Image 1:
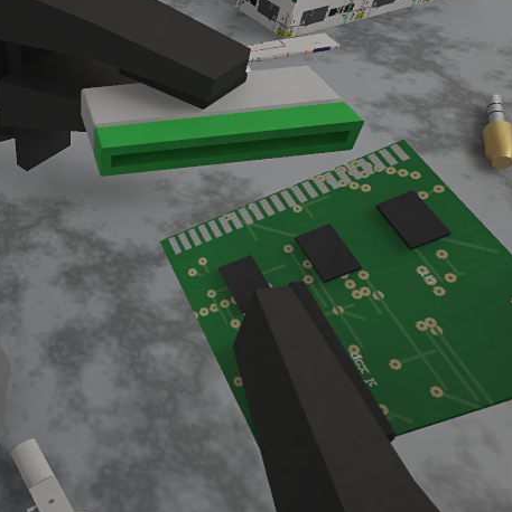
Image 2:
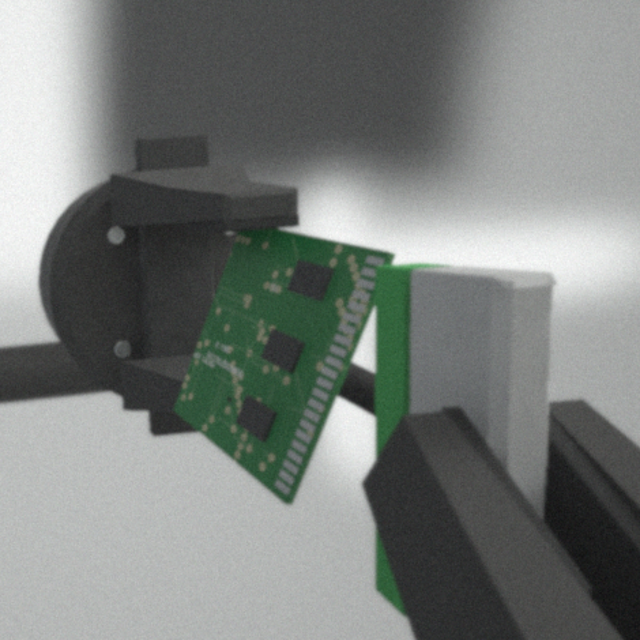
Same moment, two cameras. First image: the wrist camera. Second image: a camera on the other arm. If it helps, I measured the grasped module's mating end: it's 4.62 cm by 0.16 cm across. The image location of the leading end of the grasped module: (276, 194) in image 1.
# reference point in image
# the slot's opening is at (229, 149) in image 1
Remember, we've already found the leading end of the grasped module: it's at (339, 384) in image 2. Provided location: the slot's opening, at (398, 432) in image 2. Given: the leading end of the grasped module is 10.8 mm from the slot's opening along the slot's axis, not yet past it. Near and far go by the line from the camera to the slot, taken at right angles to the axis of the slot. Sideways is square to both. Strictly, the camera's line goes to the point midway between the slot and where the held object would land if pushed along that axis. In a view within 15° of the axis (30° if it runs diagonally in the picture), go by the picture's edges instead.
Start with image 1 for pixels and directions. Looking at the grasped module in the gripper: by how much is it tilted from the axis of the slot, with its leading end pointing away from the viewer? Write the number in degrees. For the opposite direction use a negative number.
-14
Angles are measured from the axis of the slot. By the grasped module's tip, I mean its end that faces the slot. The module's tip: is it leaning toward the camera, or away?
toward
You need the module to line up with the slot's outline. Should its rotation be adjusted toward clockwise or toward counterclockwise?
It should be adjusted toward clockwise.
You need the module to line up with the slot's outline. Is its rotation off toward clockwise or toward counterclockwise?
It's off toward counterclockwise.
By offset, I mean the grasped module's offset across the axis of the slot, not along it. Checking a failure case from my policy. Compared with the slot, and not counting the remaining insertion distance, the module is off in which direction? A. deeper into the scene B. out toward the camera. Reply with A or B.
A
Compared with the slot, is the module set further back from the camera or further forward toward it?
Further back
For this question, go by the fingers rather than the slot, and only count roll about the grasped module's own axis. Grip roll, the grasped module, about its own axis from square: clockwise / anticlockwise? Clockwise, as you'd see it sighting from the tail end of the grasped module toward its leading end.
Anticlockwise
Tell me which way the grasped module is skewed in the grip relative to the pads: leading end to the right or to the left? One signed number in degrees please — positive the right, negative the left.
-8
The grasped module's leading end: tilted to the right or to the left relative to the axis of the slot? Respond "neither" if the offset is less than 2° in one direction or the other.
neither
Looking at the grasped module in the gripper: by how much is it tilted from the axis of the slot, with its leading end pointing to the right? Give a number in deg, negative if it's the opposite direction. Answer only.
0
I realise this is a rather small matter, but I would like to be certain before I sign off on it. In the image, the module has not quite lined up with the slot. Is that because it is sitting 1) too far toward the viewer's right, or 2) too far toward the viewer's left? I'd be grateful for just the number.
1
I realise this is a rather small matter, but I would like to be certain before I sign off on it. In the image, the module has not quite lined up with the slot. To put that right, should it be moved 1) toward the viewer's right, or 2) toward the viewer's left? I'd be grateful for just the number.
2
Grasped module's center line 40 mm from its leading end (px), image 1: (420, 405)
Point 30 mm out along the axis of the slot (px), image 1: (301, 261)
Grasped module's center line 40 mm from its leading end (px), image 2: (215, 322)
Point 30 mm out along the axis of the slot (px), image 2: (305, 386)
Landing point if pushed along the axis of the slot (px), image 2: (376, 400)
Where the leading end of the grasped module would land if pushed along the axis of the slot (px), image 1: (252, 159)
